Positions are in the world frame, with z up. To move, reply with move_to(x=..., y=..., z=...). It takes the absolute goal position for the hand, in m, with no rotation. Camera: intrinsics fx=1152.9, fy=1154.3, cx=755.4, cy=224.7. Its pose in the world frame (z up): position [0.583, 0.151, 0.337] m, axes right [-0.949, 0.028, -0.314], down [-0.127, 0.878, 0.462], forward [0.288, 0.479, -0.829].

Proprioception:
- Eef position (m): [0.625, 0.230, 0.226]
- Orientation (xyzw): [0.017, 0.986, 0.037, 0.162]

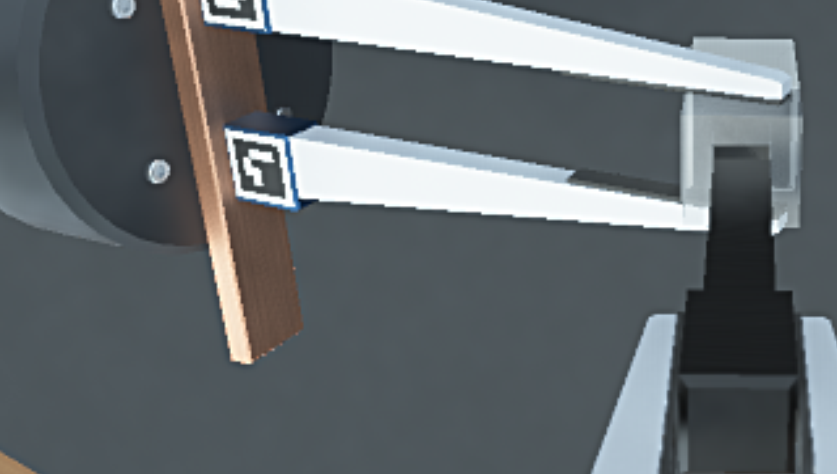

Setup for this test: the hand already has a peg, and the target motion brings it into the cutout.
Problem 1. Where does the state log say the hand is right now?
[0.625, 0.230, 0.226]
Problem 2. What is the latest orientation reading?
[0.017, 0.986, 0.037, 0.162]
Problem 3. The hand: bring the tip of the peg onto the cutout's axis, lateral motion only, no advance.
move_to(x=0.625, y=0.230, z=0.226)
